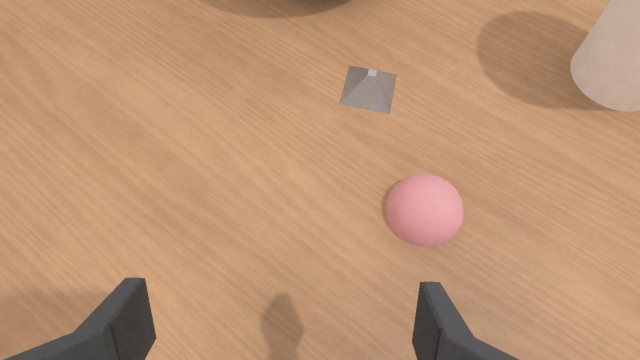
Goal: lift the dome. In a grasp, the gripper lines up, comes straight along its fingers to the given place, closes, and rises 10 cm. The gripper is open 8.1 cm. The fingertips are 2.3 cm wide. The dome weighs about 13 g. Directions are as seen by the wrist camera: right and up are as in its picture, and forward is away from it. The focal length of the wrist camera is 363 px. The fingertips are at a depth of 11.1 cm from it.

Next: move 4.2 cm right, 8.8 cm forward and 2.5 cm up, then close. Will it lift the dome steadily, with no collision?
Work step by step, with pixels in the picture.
Open fingertips: (302, 205) and (450, 207)
Their height above the table: 1.3 cm
Way in: a finger hits the dome at (454, 222).
Answer: No.

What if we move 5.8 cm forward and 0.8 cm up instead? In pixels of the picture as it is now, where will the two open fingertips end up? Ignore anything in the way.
(210, 247) and (383, 250)

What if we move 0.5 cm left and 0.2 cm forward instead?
(138, 306) and (397, 310)

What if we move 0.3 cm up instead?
(151, 300) and (415, 304)

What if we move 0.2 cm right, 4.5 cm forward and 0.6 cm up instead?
(205, 258) and (393, 260)

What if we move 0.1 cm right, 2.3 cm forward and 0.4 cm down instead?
(182, 298) and (401, 301)

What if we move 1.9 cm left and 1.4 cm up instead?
(87, 262) and (352, 266)

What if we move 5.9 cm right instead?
(342, 309) and (606, 312)

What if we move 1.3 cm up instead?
(151, 265) and (415, 269)
